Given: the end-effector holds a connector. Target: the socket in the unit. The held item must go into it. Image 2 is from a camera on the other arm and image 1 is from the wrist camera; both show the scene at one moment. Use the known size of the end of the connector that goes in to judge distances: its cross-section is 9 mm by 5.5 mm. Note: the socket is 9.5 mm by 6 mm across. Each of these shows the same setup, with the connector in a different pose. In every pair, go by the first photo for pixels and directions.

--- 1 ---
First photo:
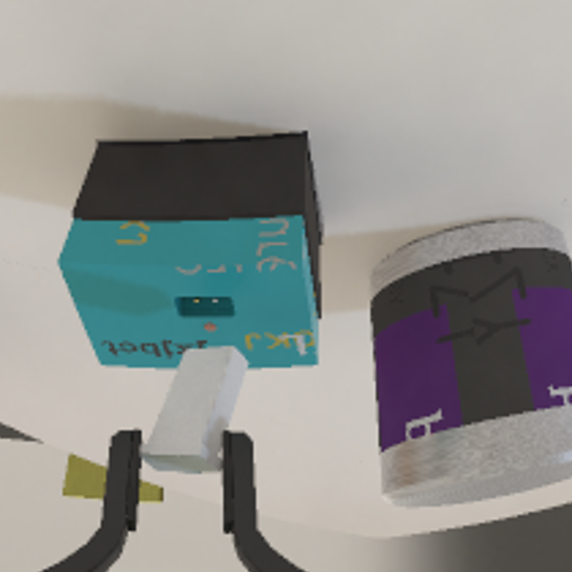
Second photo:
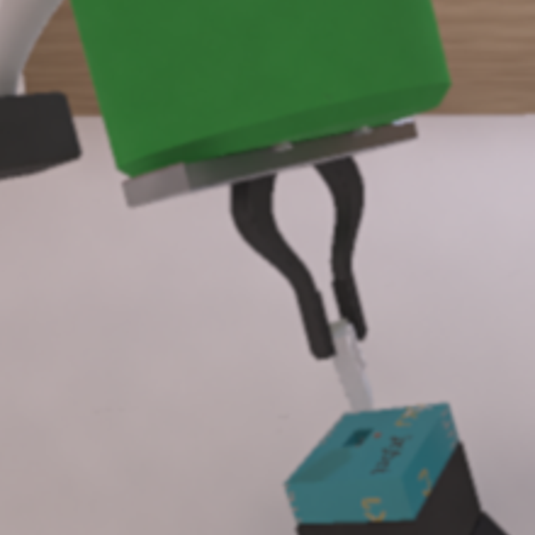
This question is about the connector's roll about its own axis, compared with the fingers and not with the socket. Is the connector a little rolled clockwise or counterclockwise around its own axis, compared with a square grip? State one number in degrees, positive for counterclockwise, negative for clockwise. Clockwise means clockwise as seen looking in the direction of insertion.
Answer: 29
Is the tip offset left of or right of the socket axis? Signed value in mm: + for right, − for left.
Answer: 3
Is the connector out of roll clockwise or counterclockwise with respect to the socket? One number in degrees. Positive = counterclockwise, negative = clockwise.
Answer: 20
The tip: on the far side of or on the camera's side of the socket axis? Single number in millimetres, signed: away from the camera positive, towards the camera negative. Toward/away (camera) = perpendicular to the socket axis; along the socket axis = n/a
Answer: 3
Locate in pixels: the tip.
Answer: [217, 355]
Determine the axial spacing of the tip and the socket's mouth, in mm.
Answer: 9 mm

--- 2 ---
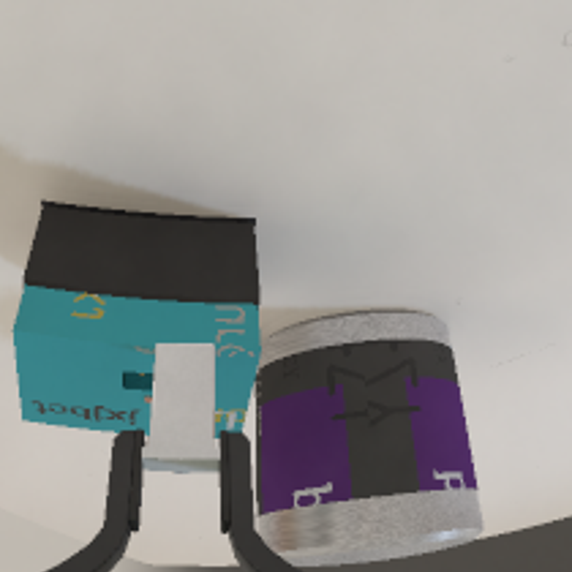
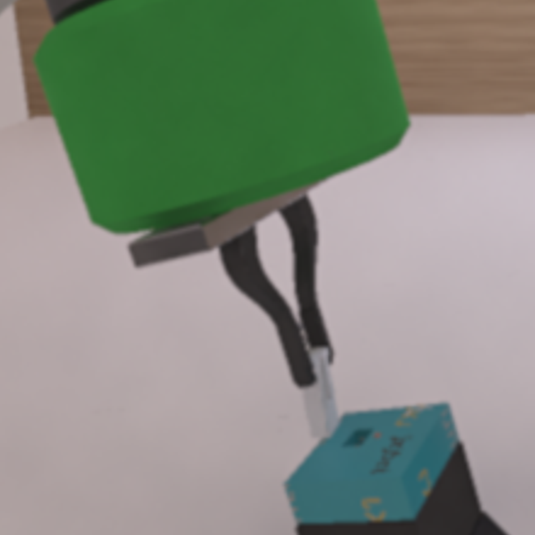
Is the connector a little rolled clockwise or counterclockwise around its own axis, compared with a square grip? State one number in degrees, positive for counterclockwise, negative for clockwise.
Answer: 0
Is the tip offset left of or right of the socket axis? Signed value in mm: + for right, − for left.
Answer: 5
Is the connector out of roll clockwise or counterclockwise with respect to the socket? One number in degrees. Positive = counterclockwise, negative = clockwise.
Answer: 4
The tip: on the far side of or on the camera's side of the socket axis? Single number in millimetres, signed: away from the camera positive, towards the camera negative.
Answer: -12
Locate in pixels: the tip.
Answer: [185, 350]
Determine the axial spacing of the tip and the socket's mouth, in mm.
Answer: 1 mm

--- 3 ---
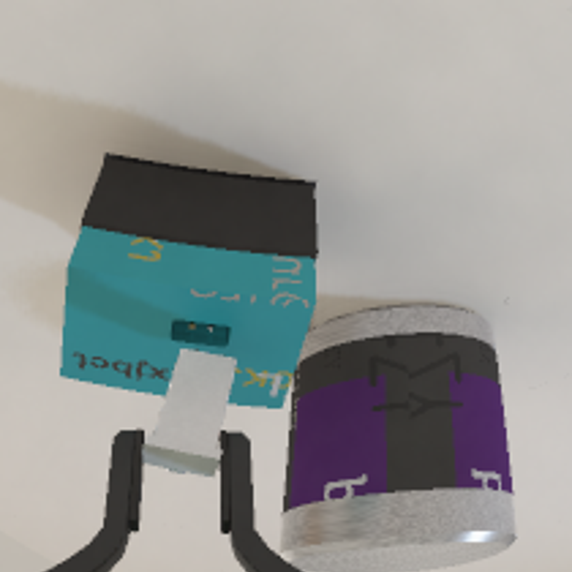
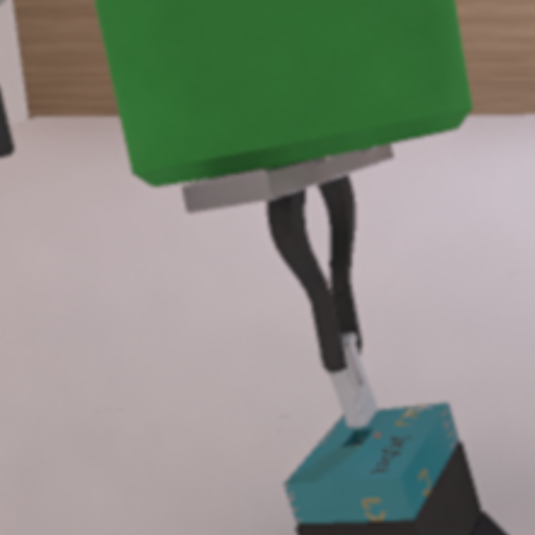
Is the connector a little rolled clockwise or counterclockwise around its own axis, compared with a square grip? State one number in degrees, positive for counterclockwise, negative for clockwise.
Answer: -8
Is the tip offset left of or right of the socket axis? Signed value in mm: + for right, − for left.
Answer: 2
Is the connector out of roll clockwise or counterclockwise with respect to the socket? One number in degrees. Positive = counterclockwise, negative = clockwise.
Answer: -1
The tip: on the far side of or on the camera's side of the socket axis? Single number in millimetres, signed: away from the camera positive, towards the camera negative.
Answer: 2
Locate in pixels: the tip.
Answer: [206, 361]
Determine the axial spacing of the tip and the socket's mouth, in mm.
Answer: 4 mm

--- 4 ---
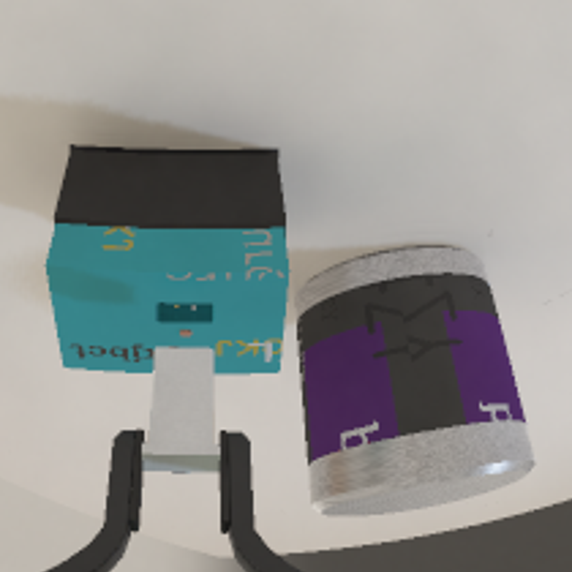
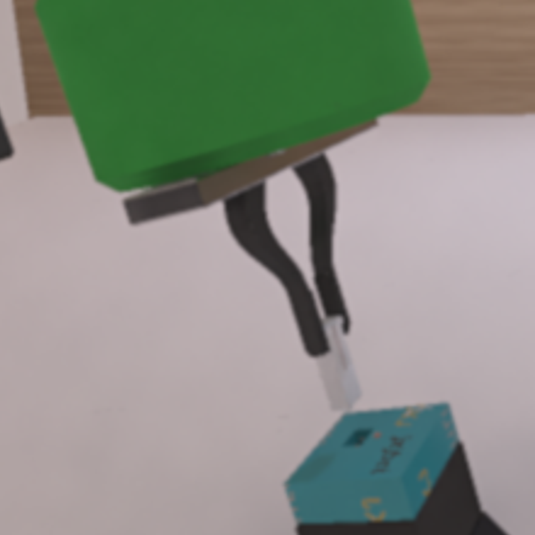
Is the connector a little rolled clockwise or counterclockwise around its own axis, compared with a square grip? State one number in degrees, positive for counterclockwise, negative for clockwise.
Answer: 0
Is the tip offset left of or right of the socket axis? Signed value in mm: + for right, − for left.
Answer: 0
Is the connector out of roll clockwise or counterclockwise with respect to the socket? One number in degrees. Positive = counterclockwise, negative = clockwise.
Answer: 0
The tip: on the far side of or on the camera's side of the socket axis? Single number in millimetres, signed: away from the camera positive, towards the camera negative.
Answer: 0
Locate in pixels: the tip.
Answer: [184, 355]
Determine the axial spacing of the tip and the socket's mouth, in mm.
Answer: 10 mm

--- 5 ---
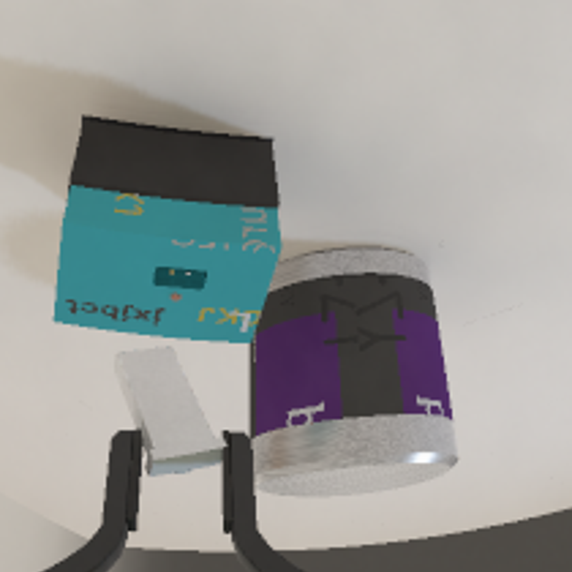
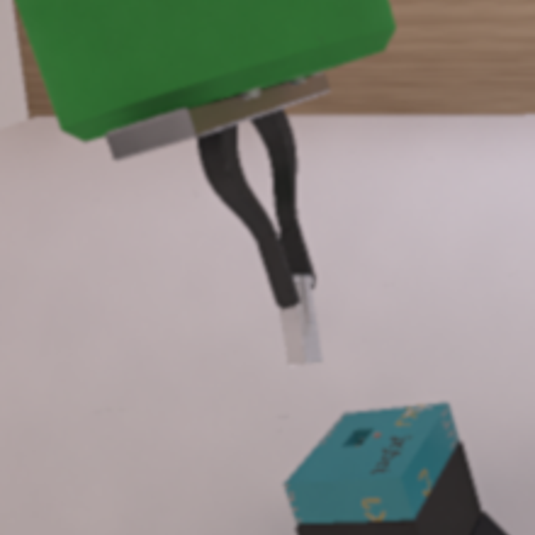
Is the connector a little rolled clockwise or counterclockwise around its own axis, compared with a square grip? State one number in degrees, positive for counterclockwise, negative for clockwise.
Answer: -9
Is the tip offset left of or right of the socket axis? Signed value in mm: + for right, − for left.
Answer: -5
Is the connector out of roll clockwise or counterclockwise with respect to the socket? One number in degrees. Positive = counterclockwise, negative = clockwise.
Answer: -1
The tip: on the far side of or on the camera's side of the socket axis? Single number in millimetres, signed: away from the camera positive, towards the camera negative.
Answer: -5
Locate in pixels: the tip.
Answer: [142, 357]
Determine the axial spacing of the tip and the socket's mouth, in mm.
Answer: 24 mm
